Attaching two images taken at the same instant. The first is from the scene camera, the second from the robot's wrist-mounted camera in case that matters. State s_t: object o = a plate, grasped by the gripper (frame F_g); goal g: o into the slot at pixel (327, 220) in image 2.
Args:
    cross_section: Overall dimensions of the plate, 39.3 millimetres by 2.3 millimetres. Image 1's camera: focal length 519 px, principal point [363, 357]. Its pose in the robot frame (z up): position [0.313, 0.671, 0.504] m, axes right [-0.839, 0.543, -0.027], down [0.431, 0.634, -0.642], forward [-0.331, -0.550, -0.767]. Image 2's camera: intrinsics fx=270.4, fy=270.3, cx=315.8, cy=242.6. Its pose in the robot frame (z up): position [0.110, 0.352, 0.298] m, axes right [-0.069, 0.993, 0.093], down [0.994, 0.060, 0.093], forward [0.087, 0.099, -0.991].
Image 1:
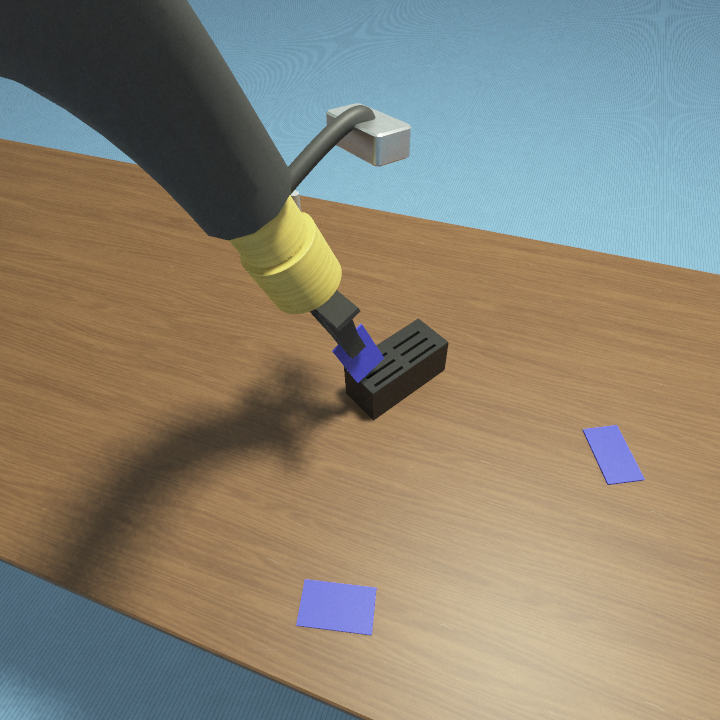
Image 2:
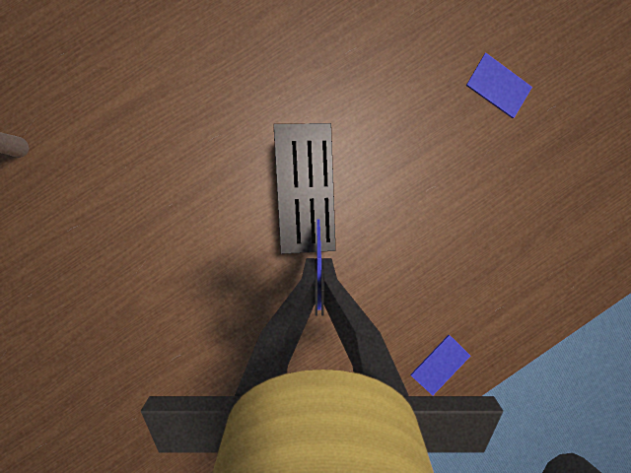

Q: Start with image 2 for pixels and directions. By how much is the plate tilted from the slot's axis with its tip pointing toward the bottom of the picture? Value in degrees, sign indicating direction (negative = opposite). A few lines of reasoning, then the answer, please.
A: Tip at [318, 240]
50 mm back along its center line: [318, 271]
If it were straight, that would be at [325, 247]
The difference has a component of 24.8 px toward the bottom of the picture
At about 1.45 px/mm, that's 24.8 / 1.45 = 17.1 mm
Its back end leans asin(17.1 / 50) = 20° that way, so its tip points toward the top of the picture
So: -20
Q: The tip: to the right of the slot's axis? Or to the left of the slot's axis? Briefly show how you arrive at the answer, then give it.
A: Tip at [318, 240], slot at [327, 220]
Gap along the axis ≈ 14.9 mm
Pushed straight in, it lands at [316, 239]
Its miss has a component of 10.6 px to the left
Scale that way ≈ 1.09 px/mm
Offset = 10.6 / 1.09 = 9.7 mm
So: left
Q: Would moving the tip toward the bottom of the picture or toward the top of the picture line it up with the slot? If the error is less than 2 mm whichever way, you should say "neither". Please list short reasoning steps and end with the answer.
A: Tip at [318, 240], slot at [327, 220]
Gap along the axis ≈ 14.9 mm
Pushed straight in, it lands at [316, 239]
Its miss has a component of 19.2 px toward the bottom of the picture
Scale that way ≈ 1.09 px/mm
Offset = 19.2 / 1.09 = 17.6 mm
So: up
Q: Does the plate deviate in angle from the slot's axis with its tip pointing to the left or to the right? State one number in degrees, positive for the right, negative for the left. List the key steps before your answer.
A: Tip at [318, 240]
50 mm back along its center line: [318, 271]
If it were straight, that would be at [325, 247]
The difference has a component of 6.4 px to the left
At about 1.45 px/mm, that's 6.4 / 1.45 = 4.4 mm
Its back end leans asin(4.4 / 50) = 5° that way, so its tip points to the right
So: 5
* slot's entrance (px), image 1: [388, 376]
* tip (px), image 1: [370, 370]
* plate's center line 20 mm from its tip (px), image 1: [364, 361]
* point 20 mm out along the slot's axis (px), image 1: [389, 364]
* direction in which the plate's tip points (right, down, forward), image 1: [0.35, 0.49, 0.80]
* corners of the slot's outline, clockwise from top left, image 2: [324, 197], [328, 197], [330, 242], [326, 242]
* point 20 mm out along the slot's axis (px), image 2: [330, 220]
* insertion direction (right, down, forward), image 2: [-0.09, -0.09, 0.99]
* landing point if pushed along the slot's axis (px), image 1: [370, 378]
